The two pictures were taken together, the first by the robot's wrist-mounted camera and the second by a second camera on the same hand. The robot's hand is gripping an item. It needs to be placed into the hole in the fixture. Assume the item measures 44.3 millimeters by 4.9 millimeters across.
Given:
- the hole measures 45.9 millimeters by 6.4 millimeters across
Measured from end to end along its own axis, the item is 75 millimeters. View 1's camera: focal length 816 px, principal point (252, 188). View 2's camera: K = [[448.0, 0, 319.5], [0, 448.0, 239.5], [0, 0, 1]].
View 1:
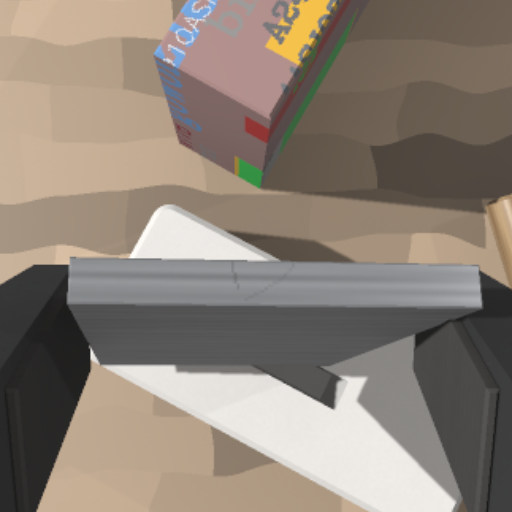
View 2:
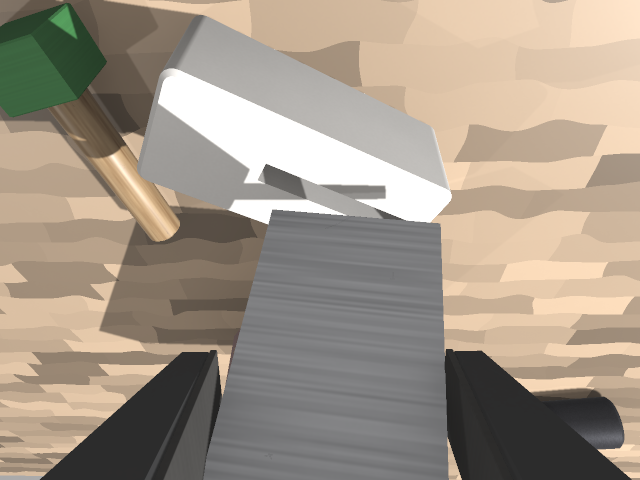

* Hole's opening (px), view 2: (336, 201)
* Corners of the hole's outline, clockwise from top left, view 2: (265, 163), (409, 221), (397, 235), (257, 180)
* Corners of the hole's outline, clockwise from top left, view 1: (152, 276), (348, 381), (334, 410), (137, 304)
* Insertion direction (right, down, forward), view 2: [0.03, -0.72, 0.69]
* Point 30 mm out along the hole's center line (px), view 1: (243, 343)
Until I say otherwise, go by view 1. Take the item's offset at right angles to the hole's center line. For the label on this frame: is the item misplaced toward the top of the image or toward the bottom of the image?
Bottom
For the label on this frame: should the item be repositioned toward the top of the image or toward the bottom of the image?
Top
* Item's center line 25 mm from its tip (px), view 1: (231, 337)
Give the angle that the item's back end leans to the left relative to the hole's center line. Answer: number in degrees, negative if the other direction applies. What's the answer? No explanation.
-6
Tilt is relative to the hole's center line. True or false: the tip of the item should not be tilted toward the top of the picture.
False
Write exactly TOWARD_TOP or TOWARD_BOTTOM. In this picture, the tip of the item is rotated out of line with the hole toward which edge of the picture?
TOWARD_BOTTOM
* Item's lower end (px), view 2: (354, 221)
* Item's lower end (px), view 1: (217, 352)
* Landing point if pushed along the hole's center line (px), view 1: (218, 352)
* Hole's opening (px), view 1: (242, 342)
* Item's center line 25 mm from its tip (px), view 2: (344, 303)
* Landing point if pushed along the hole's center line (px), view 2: (353, 196)
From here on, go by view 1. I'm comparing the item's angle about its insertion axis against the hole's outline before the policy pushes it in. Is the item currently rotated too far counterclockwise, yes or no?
Yes.
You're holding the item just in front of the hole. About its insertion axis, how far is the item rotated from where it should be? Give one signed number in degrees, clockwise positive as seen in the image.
-28°
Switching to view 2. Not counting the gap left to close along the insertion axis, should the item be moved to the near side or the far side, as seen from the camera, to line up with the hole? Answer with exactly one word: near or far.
far
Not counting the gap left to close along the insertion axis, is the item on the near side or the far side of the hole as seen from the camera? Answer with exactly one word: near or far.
near
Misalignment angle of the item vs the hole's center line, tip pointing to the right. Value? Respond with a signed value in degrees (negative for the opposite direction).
7
